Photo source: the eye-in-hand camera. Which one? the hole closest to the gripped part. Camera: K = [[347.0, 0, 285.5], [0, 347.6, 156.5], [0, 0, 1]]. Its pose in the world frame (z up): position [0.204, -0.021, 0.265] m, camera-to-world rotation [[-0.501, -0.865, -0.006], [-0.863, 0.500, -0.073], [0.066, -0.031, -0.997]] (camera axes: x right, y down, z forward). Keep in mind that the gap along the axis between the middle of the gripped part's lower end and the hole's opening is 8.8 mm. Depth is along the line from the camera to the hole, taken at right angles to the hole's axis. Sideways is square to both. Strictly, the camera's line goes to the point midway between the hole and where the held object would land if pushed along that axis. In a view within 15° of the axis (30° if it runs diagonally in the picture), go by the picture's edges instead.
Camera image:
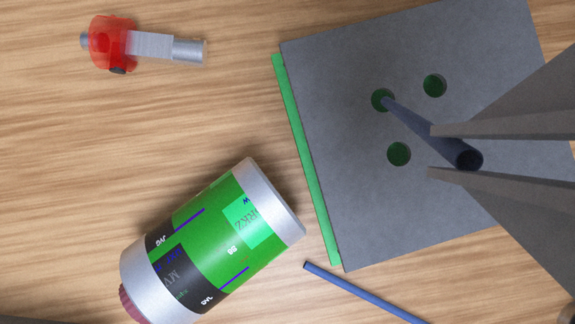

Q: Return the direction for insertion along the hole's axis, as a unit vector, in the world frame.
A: [0.00, 0.00, -1.00]
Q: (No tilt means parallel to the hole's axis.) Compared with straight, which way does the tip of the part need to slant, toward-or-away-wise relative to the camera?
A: Toward the camera
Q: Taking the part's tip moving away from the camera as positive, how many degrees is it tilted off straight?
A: 18.5°
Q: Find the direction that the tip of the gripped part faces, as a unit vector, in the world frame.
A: [0.14, -0.32, -0.94]
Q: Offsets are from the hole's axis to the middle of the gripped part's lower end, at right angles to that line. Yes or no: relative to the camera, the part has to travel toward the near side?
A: No
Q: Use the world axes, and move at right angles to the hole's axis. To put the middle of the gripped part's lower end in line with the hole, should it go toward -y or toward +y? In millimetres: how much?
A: 3 mm -y
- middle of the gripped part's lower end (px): [385, 101]
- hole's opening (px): [383, 100]
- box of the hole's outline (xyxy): [370, 87, 395, 112]
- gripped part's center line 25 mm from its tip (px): [391, 105]
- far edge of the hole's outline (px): [393, 94]
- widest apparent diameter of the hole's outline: 25 px
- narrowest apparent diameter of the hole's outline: 24 px
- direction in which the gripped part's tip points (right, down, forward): [0.14, -0.25, 0.96]
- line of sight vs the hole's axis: 22.2°
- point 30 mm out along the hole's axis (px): [402, 89]
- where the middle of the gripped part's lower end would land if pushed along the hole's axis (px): [380, 104]
